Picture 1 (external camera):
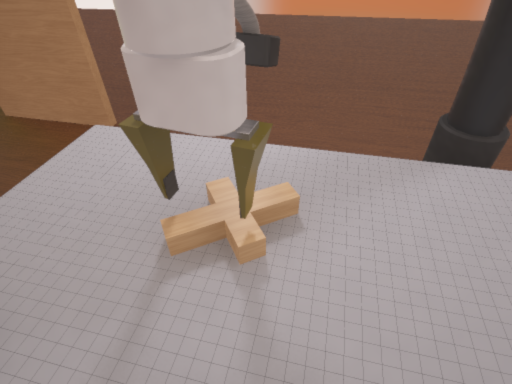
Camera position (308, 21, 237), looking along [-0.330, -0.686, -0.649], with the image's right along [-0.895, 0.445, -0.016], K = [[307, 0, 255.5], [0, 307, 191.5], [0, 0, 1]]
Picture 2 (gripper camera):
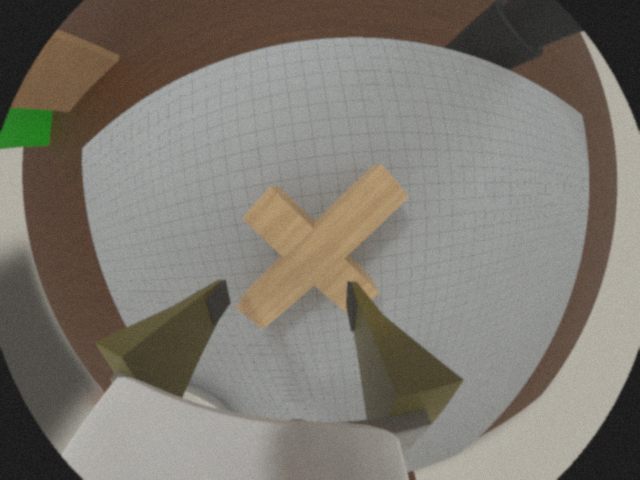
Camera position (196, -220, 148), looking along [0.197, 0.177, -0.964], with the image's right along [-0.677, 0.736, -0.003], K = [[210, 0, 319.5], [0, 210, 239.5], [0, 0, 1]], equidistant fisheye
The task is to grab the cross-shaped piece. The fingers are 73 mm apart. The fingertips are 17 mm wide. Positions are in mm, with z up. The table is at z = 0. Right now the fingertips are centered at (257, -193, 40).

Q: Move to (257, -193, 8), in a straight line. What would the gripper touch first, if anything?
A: The cross-shaped piece

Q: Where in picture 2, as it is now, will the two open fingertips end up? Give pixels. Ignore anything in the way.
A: (245, 271) and (341, 271)

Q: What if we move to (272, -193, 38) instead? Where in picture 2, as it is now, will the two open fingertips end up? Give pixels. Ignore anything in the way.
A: (219, 303) and (328, 307)

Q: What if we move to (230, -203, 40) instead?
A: (238, 252) and (367, 251)

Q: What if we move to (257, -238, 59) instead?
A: (160, 254) and (281, 256)

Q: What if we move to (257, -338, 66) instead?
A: (85, 161) and (143, 131)

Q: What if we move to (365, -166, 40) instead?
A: (202, 374) and (276, 387)

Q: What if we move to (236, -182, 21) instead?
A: (267, 269) and (376, 268)
